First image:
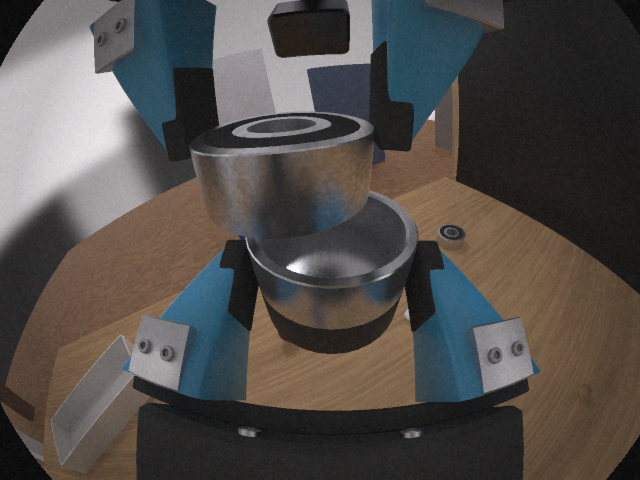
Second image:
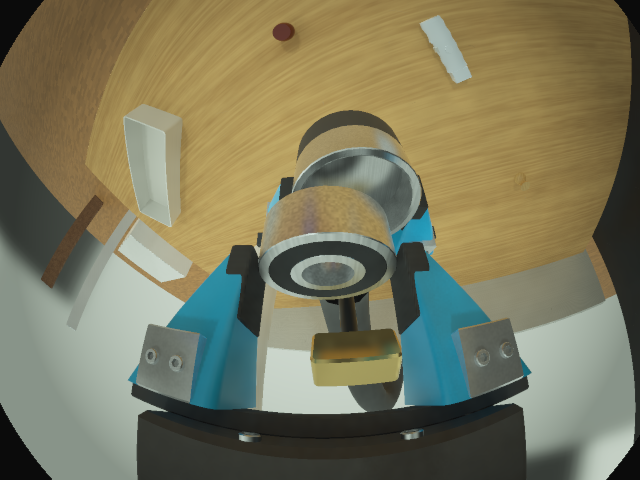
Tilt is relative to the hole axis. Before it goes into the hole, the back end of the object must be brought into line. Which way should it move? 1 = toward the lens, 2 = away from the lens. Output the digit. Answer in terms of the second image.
1

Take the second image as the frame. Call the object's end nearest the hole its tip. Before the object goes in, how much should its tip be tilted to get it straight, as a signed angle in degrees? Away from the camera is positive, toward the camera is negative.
+2°

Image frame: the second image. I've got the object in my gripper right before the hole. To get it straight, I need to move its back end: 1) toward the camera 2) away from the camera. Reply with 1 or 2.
1

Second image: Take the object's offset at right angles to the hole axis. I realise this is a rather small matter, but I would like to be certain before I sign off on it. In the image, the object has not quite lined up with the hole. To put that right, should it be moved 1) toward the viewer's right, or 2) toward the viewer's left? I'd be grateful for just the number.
1

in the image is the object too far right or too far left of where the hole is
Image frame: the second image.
too far left
